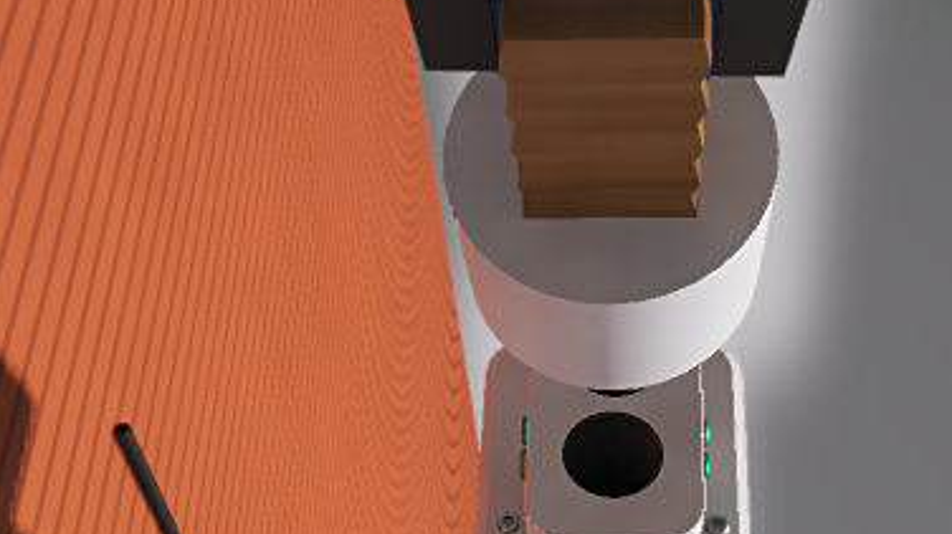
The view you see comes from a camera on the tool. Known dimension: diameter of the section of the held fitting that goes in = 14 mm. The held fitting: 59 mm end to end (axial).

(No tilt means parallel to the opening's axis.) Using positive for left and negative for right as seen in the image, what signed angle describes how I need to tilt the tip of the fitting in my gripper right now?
2°
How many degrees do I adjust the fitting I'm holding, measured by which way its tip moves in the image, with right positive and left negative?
-2°
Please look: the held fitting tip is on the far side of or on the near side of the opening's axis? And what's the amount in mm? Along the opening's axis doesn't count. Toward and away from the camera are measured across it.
far side, 4.0 mm
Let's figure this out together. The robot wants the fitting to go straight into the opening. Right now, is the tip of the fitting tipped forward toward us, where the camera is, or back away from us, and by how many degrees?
Back away from us, 9 degrees.
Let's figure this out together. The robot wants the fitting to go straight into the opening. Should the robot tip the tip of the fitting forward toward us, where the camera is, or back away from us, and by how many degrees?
Forward toward us, 9 degrees.
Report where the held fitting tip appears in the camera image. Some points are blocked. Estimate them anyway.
(615, 352)
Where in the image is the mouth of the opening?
(612, 453)
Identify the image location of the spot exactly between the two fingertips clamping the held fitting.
(605, 52)
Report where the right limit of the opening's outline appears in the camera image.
(660, 455)
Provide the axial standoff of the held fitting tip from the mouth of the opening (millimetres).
18.5 mm
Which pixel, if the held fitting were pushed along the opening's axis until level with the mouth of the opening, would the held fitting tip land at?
(613, 431)
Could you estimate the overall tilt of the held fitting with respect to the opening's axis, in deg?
9°
